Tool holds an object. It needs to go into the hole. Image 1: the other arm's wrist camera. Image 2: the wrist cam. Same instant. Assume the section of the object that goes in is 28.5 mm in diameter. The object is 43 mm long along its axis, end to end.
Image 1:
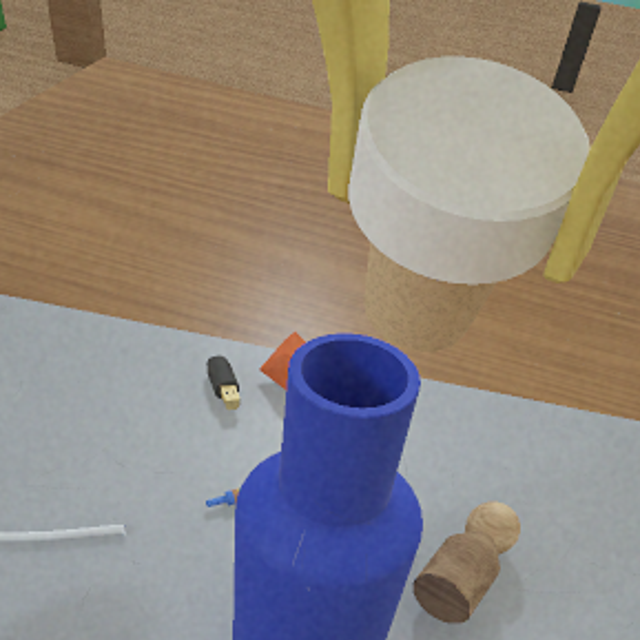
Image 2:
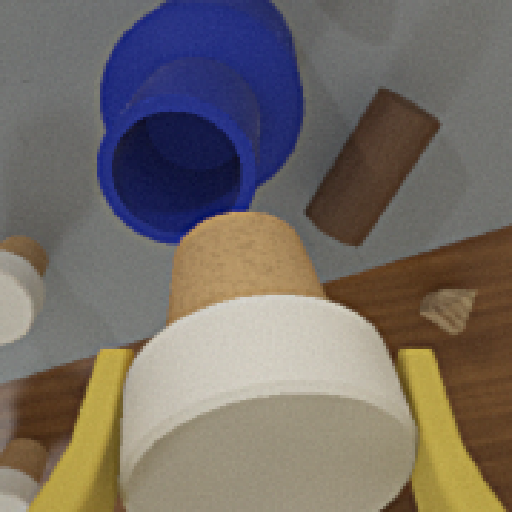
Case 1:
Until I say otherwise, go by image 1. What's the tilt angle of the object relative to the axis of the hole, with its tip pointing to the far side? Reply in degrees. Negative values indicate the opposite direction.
+15
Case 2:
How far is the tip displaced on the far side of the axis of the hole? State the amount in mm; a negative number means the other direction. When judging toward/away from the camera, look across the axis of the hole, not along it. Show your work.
Image 1: tip at (418, 307), hole at (354, 372)
Image 2: tip at (239, 264), hole at (177, 174)
Let g be the gap along the axis, d the offset away from image 1's camera, and s the offset to the right in image 1
s ≈ 11.9 mm
In image 1 it looks 16.3 mm out along the axis: 0.8 g + 0.6 d - 0.02 s = 16.3
In image 2 it looks 11.4 mm out along the axis: 0.38 g - 0.68 d - 0.63 s = 11.4
Solving: g = 29.3 mm, d = -11.4 mm
Answer: -11.4
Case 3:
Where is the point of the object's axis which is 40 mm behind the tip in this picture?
(472, 146)
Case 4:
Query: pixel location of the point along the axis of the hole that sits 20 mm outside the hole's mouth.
(366, 306)
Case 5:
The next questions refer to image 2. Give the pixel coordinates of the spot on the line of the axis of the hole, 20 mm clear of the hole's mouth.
(163, 211)
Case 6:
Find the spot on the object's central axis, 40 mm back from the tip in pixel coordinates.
(270, 461)
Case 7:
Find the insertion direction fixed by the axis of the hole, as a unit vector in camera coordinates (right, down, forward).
[0.01, -0.40, 0.92]
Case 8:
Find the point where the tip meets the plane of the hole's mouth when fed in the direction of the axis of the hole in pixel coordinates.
(245, 201)
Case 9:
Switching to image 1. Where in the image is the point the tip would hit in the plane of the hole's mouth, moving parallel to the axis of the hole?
(393, 407)
